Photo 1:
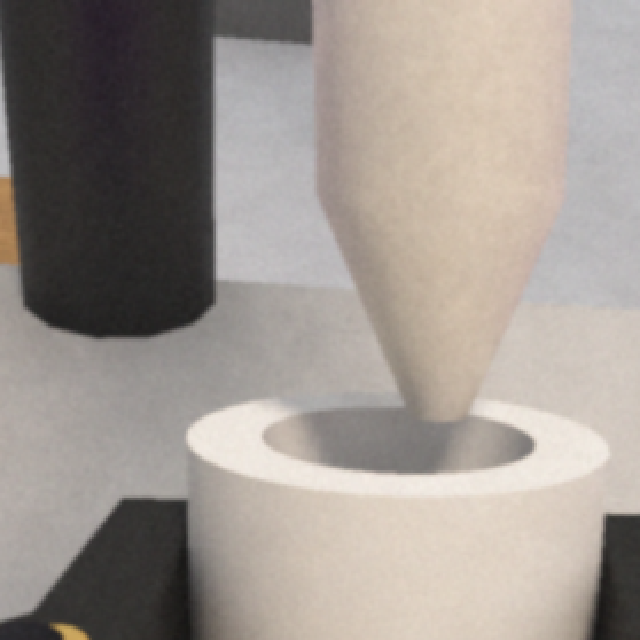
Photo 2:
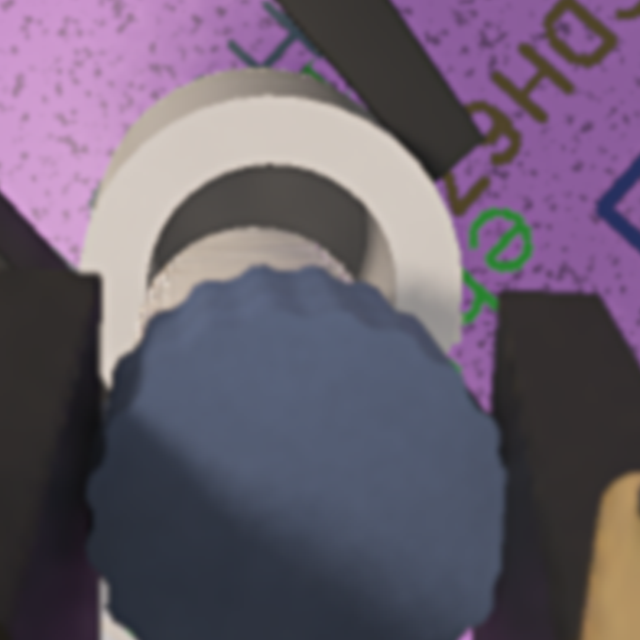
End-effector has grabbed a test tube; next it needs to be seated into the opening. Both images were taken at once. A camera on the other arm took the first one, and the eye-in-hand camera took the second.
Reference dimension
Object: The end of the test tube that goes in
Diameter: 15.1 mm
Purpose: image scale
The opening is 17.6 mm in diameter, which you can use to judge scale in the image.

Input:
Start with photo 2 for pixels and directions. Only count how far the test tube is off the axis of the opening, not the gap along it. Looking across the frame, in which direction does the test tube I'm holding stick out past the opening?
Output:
To the left.

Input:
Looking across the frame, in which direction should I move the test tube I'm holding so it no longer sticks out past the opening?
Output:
To the right.

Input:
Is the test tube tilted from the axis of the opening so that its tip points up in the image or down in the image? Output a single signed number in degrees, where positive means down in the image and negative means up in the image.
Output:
1

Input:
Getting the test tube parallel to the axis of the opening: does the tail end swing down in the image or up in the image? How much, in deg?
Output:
down, 1°

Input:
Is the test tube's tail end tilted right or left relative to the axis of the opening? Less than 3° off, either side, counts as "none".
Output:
none

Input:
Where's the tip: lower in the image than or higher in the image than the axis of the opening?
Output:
lower

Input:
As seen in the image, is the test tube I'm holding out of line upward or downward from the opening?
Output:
downward

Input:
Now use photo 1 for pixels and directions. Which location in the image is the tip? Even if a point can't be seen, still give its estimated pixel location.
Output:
x=438, y=414

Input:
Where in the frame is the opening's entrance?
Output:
x=399, y=438

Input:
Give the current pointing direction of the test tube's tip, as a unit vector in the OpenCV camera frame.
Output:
[-0.02, 0.93, 0.35]

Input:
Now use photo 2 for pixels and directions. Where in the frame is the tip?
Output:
x=245, y=312

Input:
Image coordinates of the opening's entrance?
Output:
x=272, y=287

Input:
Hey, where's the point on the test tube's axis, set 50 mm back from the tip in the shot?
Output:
x=290, y=474

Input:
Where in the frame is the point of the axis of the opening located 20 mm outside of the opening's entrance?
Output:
x=285, y=341

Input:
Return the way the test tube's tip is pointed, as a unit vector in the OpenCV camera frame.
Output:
[-0.14, -0.18, 0.97]

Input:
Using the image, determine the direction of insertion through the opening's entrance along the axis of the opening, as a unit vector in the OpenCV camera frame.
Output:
[-0.12, -0.20, 0.97]

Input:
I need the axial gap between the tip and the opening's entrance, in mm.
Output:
2 mm

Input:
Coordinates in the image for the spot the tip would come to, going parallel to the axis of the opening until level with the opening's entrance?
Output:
x=245, y=308

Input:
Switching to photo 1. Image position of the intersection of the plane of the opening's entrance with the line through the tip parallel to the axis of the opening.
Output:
x=437, y=440

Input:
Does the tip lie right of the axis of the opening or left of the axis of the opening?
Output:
right

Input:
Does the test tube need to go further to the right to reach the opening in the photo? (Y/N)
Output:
N
